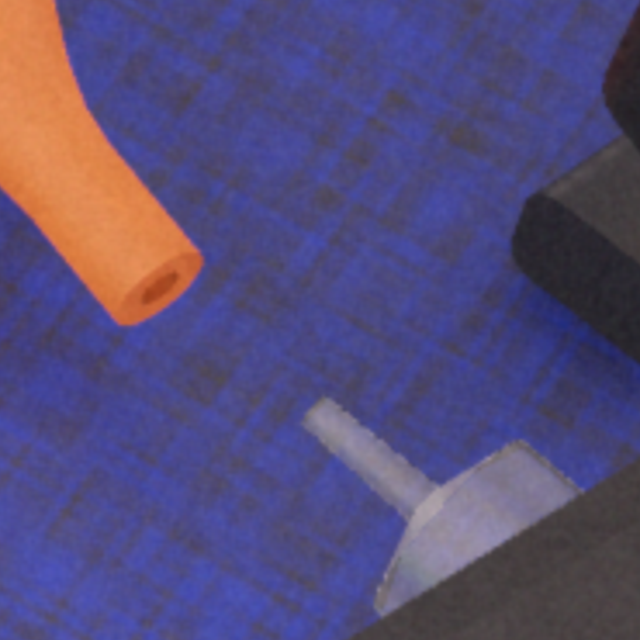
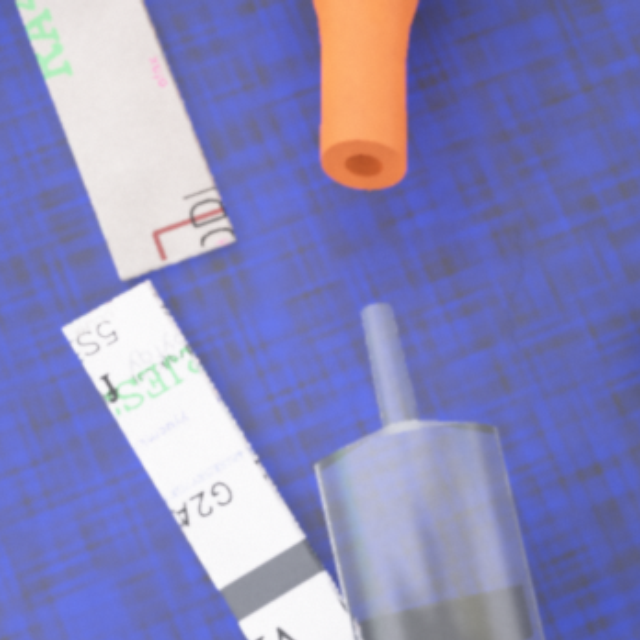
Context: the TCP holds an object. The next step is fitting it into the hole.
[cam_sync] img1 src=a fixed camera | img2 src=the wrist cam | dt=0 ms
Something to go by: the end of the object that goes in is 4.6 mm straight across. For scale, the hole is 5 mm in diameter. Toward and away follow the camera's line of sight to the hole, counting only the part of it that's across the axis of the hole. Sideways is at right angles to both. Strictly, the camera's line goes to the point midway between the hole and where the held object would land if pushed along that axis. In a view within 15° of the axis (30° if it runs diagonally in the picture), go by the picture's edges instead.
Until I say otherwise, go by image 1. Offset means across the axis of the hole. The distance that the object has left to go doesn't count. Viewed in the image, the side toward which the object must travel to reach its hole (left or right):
Left
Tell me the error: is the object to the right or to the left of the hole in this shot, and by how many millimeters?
To the right, 4 millimeters
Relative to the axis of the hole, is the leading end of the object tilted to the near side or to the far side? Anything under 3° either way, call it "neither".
Near side
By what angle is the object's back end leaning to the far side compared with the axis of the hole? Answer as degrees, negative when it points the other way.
7
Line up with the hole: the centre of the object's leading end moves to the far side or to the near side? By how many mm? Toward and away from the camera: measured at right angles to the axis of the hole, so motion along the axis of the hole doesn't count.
Far side, 4 mm
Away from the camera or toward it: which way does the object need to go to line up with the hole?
away
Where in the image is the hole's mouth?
(159, 288)
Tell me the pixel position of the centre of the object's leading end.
(313, 409)
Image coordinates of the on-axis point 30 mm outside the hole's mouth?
(339, 508)
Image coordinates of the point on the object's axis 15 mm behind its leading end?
(428, 507)
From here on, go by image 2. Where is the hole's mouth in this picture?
(364, 165)
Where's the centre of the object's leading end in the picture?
(376, 309)
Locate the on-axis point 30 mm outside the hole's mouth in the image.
(363, 390)
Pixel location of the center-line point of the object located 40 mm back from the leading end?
(448, 632)
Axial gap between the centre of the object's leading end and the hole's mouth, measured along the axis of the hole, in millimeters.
22 mm
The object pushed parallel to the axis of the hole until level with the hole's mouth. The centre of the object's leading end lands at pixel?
(376, 140)
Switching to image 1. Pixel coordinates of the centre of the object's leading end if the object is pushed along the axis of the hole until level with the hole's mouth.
(183, 252)
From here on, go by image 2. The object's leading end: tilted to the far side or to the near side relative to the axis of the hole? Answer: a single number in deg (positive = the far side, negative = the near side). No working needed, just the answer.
-1
